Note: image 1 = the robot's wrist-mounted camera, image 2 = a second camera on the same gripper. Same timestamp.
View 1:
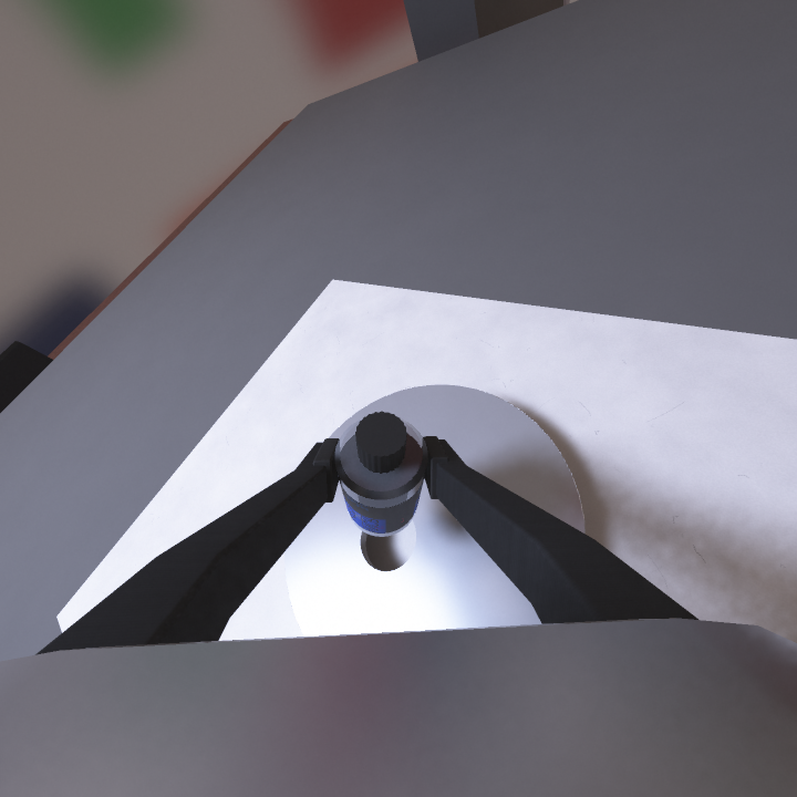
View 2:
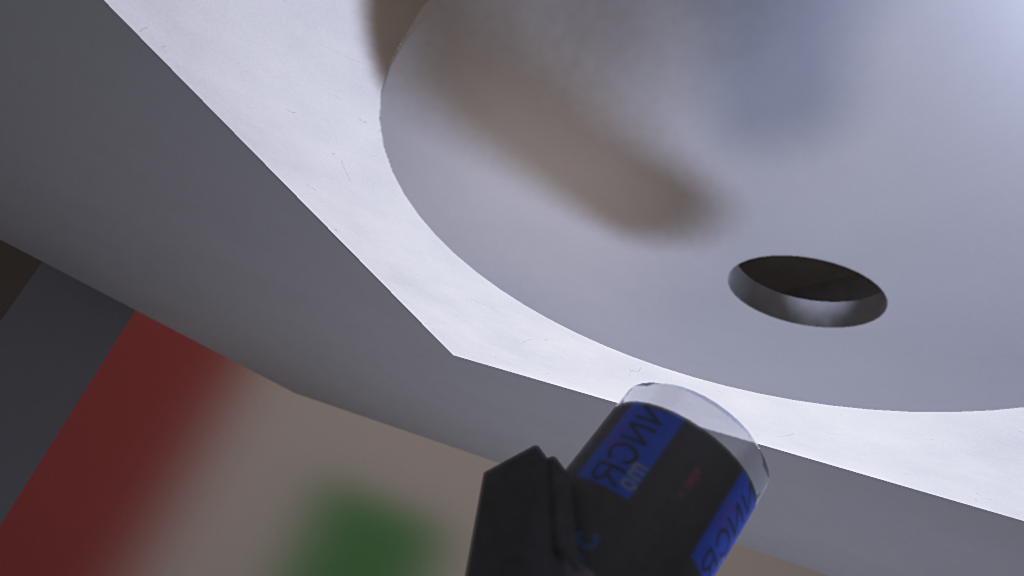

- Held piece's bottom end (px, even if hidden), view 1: (382, 501)
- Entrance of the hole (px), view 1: (387, 537)
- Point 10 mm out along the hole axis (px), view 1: (380, 533)
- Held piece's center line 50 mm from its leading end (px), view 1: (381, 449)
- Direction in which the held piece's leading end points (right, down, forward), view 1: [-0.03, 0.58, 0.81]
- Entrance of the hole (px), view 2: (803, 293)
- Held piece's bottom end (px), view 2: (696, 433)
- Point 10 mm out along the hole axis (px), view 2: (793, 334)
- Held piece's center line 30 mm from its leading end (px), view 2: (613, 554)
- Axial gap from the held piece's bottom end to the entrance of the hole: 39 mm
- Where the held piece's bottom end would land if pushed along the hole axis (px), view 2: (742, 265)
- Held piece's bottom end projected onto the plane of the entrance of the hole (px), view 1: (411, 522)

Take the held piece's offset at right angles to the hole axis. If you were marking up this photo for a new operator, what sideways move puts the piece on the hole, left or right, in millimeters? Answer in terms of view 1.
Left, 14 mm

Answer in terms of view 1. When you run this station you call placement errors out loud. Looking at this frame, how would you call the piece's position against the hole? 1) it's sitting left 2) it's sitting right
2

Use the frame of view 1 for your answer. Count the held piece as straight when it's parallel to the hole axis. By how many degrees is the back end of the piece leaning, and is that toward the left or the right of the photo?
23°, toward the right.

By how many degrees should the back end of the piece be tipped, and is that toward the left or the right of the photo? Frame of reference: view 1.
23°, toward the left.

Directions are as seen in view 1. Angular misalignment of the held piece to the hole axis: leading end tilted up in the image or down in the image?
Down

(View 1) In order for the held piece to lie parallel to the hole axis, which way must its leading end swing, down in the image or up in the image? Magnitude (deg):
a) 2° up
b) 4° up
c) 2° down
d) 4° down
a

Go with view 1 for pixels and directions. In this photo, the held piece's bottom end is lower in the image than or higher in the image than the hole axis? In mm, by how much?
Higher, 7 mm

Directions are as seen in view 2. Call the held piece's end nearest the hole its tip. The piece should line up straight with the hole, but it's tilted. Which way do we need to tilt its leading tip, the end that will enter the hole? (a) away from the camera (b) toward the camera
b

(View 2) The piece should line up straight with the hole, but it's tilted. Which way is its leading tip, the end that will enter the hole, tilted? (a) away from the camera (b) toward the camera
a

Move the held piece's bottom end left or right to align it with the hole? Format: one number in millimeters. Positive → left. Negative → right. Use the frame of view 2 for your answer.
-14
